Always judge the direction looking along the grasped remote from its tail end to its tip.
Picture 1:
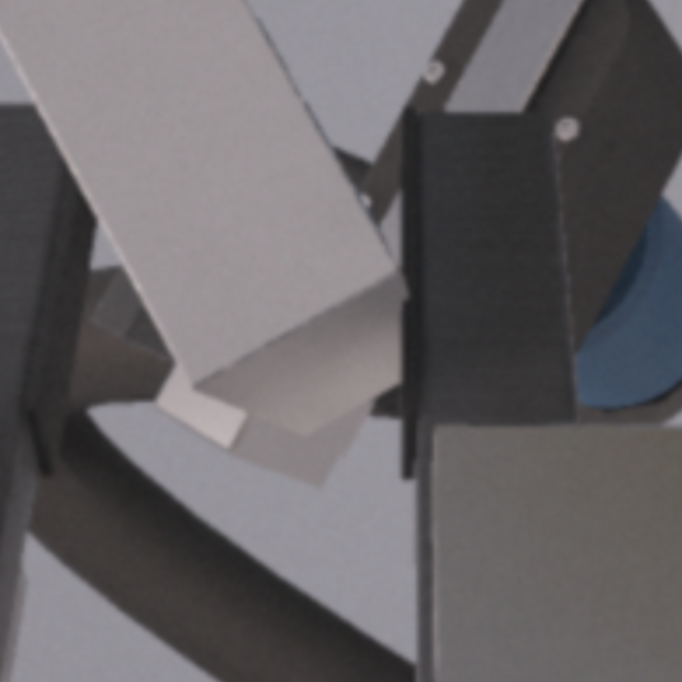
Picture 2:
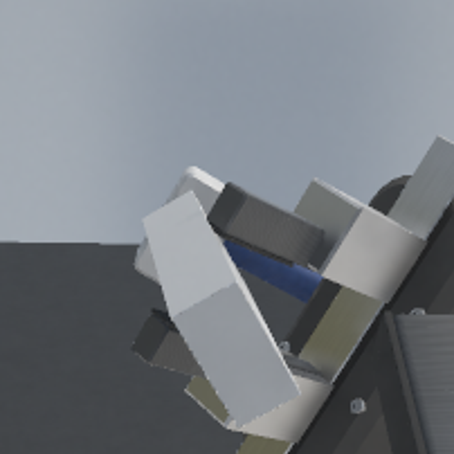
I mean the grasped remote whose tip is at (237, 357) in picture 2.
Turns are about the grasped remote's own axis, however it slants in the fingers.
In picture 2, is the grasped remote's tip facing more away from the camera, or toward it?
Toward
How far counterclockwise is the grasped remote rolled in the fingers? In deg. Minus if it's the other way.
30
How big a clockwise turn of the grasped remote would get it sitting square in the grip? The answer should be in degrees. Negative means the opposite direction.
30
